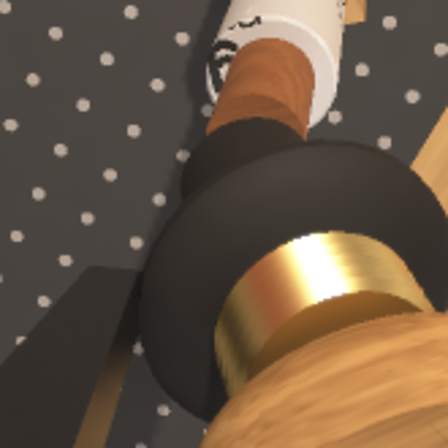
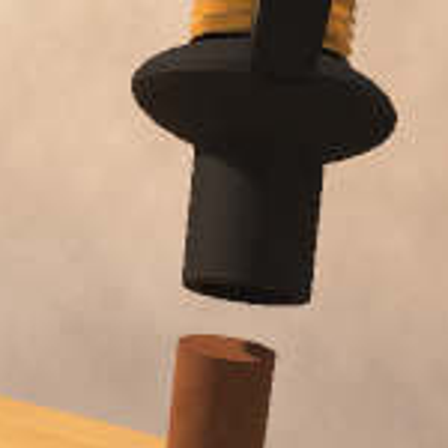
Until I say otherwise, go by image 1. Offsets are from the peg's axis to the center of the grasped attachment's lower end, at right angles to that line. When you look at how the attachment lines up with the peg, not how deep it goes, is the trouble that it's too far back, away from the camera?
Yes

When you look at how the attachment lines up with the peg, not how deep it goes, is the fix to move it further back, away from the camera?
No

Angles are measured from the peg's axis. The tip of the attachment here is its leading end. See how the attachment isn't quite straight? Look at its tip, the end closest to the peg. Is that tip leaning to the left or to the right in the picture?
Left
